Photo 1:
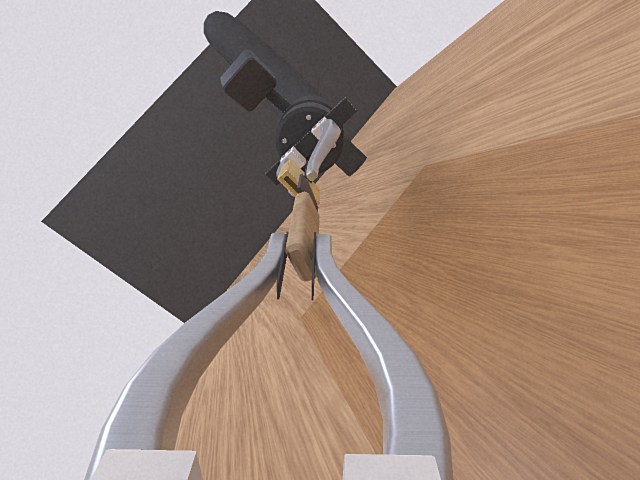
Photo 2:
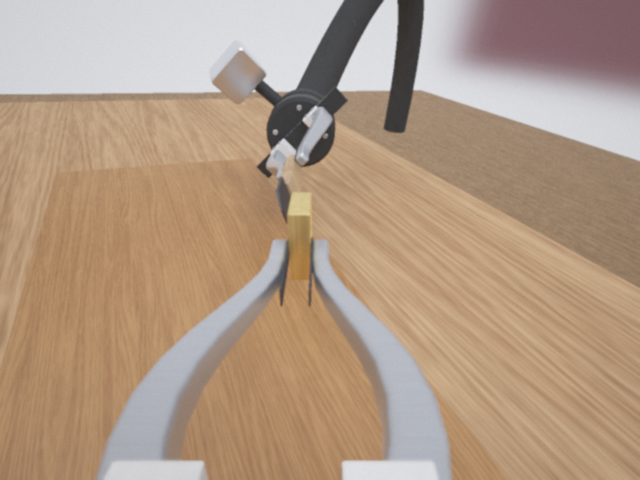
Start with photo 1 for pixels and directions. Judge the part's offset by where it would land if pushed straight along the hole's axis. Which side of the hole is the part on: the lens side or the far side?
the lens side

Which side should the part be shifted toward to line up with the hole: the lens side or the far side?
the far side

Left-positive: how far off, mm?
-6.6 mm

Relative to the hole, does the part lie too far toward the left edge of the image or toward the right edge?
It lies too far toward the right edge.

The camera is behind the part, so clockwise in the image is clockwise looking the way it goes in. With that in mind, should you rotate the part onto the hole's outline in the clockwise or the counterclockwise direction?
Rotate it in the counterclockwise direction.

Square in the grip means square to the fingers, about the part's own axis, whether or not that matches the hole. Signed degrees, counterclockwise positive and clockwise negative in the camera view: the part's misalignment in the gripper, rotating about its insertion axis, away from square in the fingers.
24°

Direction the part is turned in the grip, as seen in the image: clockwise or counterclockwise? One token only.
counterclockwise

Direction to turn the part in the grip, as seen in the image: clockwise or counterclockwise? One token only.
clockwise
